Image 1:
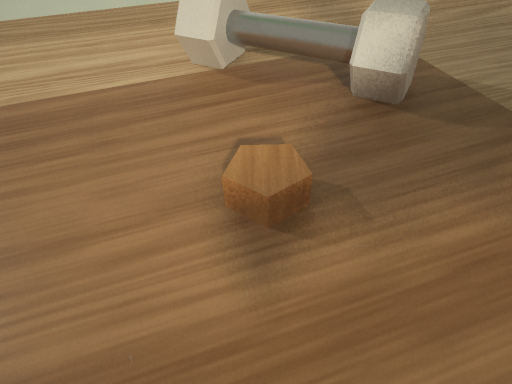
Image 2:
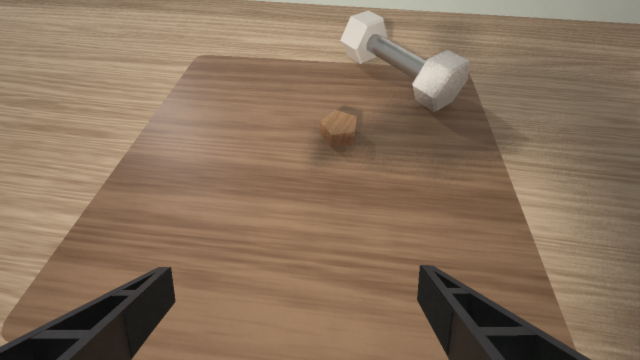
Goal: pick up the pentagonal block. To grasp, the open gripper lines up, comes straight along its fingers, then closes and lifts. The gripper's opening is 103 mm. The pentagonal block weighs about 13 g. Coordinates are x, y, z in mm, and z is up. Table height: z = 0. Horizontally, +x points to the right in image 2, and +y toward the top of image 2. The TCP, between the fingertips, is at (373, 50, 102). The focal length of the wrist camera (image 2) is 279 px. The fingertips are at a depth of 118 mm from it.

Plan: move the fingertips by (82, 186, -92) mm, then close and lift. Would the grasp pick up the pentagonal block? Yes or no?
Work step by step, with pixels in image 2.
Open fingertips: (338, 135) and (433, 135)
Their height above the table: 10 mm
Way in: a finger hits the pentagonal block at (334, 134).
Answer: No

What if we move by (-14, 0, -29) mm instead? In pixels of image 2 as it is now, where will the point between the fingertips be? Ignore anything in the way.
(272, 301)

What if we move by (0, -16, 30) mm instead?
(286, 306)

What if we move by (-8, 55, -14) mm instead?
(288, 194)

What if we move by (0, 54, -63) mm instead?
(306, 234)

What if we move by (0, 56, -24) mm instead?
(303, 202)

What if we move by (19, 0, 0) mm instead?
(340, 283)

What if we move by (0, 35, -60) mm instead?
(304, 258)

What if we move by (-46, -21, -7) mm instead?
(178, 343)
